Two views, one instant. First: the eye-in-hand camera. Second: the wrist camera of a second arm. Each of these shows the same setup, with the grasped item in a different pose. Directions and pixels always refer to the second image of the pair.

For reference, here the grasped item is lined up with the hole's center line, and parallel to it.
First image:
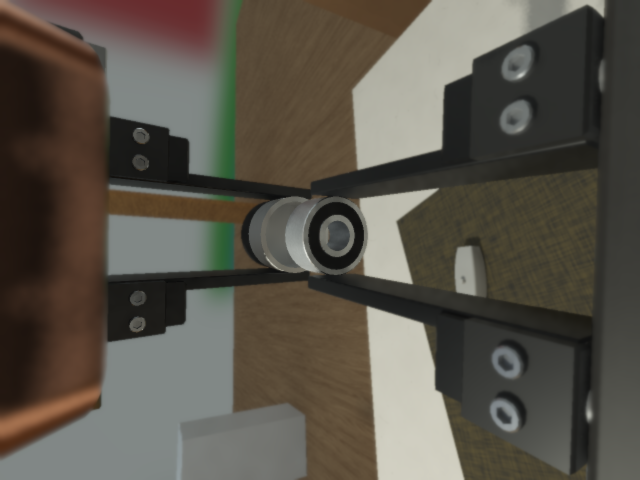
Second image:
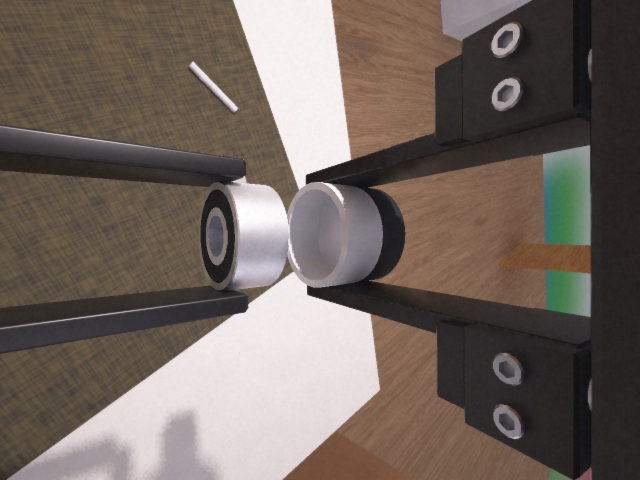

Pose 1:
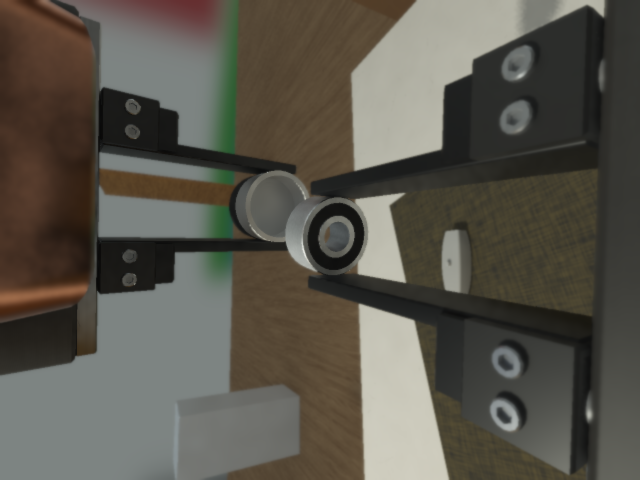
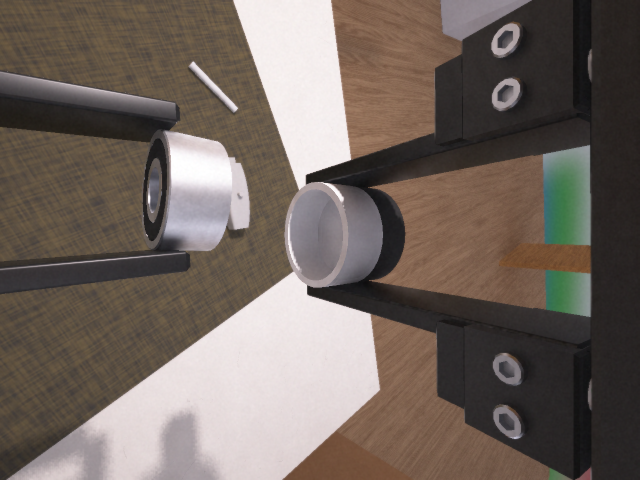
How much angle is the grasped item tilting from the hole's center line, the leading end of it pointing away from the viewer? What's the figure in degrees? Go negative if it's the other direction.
1

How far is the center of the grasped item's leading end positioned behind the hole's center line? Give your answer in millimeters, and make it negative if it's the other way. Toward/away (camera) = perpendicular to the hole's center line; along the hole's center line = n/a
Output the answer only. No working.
3

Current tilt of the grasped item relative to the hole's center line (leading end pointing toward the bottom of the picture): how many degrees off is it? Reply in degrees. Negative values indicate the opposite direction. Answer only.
3

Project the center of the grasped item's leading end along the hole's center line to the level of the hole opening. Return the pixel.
[308, 202]

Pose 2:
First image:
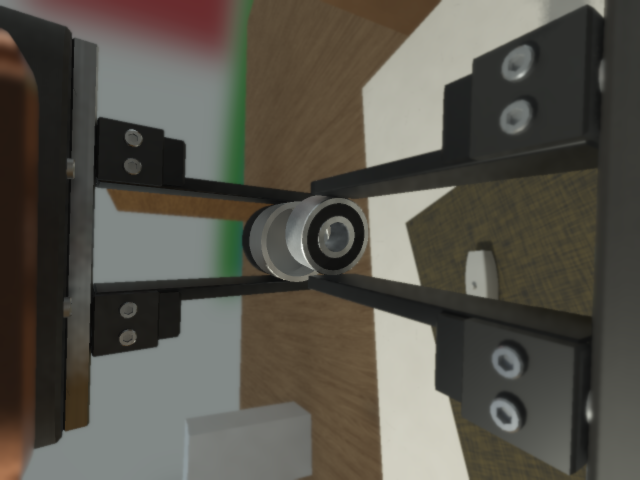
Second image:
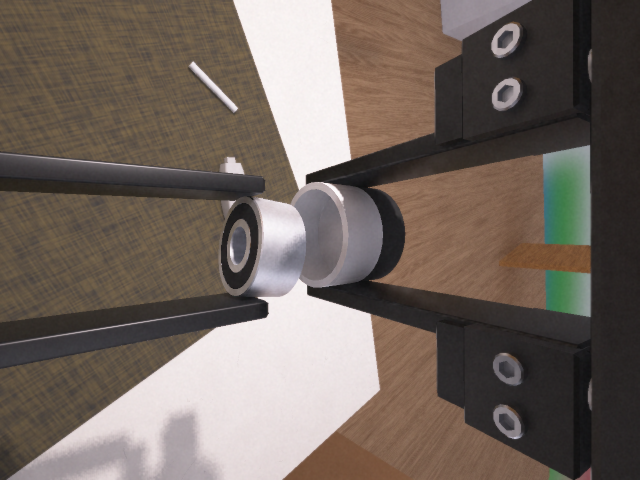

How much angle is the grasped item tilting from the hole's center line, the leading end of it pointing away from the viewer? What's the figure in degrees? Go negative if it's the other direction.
0

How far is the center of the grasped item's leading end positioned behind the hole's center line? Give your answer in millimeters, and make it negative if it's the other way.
3

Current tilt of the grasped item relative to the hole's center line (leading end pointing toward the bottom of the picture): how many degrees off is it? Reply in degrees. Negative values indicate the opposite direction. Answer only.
7

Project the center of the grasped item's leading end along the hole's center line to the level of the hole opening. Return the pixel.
[307, 248]

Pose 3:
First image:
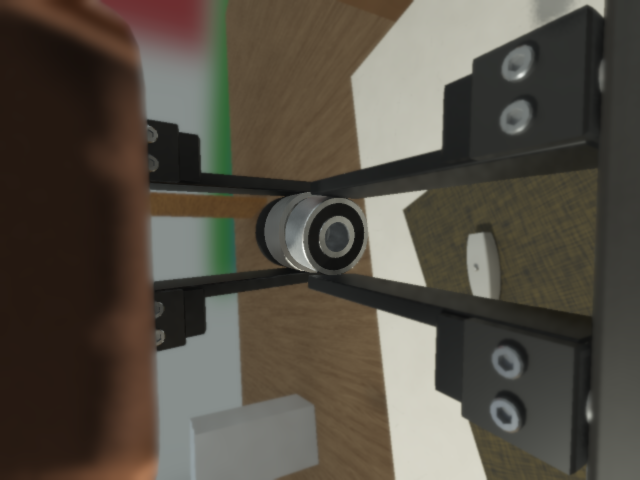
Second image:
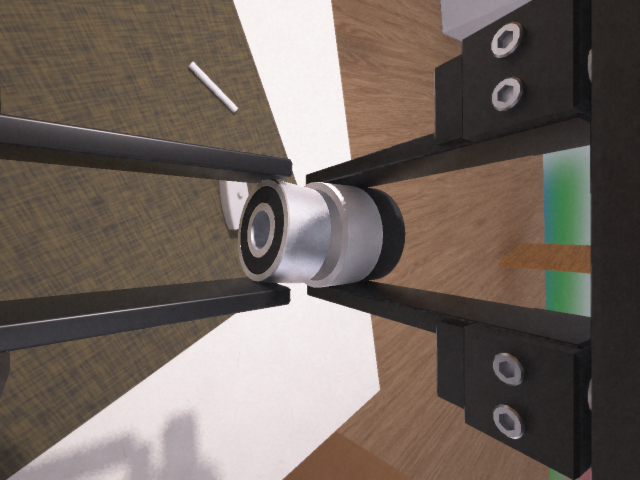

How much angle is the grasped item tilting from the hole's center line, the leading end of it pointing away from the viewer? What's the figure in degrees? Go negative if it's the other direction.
0

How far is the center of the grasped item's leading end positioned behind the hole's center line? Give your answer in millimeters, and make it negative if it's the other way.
-3

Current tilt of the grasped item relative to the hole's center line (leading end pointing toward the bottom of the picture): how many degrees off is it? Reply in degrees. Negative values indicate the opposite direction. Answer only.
7

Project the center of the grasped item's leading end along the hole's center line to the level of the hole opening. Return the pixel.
[318, 235]

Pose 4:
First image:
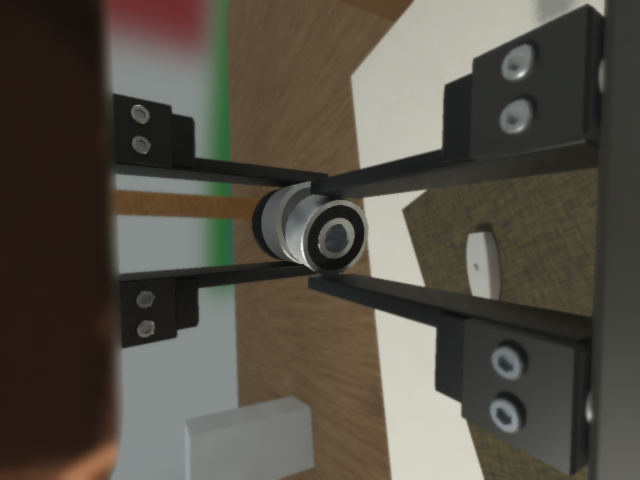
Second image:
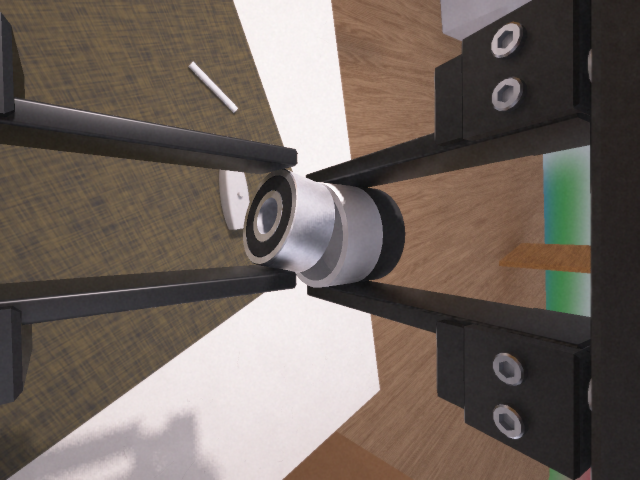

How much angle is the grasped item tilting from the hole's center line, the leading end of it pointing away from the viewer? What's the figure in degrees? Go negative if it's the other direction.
1

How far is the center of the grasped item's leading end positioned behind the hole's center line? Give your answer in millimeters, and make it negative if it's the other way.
0

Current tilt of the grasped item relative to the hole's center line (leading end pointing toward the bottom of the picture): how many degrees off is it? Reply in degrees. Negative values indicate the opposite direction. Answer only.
14

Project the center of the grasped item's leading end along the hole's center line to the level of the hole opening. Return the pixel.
[312, 227]
